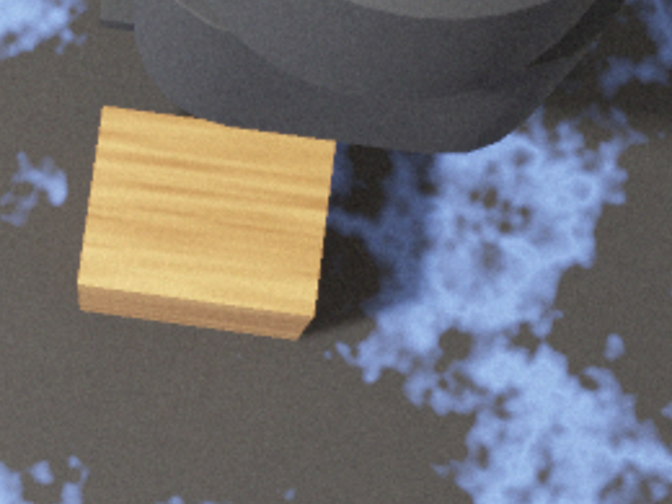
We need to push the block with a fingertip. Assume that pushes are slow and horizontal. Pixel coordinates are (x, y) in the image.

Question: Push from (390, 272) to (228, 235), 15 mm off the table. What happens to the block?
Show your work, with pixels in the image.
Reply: In the image, it goes mostly left.
The center of mass is at (203, 227).
The push's line passes through the center of mass.
Pushing left, through the center of mass, slides it with almost no turn.
Answer: It slides along with almost no turn.
